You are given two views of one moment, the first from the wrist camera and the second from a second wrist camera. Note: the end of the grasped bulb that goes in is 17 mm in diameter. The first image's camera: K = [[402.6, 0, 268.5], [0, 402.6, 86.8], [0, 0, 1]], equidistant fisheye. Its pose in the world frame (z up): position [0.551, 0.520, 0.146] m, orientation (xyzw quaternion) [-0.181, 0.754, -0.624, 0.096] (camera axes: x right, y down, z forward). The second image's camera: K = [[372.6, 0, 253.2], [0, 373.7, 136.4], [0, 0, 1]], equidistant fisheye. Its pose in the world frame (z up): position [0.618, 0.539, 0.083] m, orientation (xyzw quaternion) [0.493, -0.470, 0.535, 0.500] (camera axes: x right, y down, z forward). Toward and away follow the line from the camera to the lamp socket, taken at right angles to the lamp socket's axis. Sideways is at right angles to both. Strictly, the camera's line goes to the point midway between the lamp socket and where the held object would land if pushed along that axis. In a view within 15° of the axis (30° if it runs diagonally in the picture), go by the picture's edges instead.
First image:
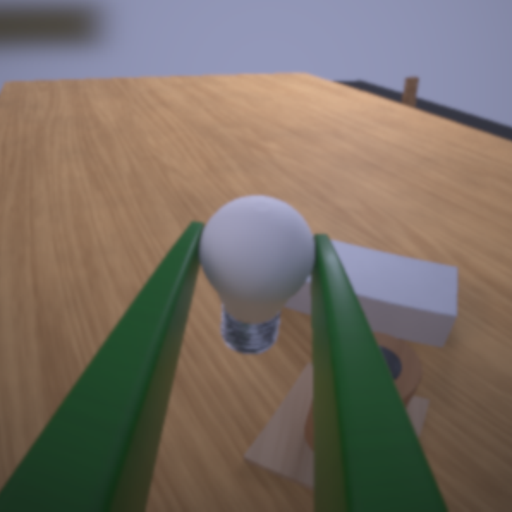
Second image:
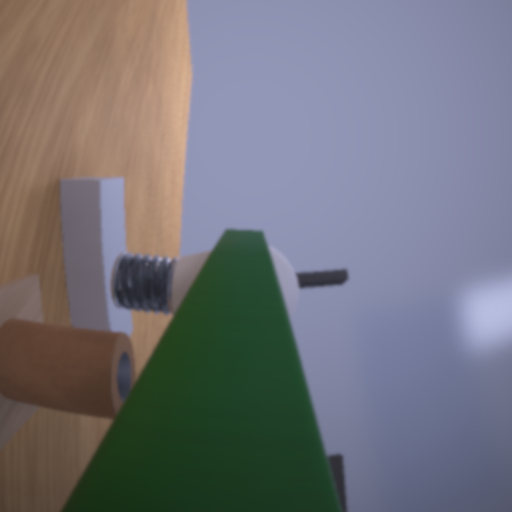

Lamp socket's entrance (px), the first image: [373, 364]
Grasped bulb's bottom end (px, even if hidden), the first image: [248, 334]
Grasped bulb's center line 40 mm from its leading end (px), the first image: [258, 237]
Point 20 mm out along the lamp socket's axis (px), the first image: [390, 320]
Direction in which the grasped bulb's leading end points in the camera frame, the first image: [-0.09, 0.95, 0.31]
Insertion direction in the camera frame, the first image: [-0.08, 0.98, 0.20]
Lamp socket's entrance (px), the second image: [124, 376]
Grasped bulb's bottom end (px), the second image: [120, 280]
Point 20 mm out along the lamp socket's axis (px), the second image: [183, 380]
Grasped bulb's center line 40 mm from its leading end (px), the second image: [263, 292]
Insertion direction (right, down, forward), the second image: [-1.00, 0.01, -0.07]
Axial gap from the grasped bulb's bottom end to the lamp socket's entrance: 5.2 mm
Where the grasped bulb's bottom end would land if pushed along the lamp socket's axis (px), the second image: [103, 278]
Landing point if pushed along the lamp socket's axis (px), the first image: [247, 345]
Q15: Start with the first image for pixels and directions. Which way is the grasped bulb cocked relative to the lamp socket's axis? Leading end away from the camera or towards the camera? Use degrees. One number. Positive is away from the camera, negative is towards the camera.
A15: +6.1
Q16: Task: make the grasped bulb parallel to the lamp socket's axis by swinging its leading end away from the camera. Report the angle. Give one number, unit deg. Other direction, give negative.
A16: -6.1
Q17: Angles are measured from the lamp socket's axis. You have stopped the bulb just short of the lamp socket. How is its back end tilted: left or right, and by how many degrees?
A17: Right, 1.9°
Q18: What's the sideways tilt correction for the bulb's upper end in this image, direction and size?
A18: Left, 1.9°
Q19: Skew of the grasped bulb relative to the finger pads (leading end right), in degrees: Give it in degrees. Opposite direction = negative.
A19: 0.0
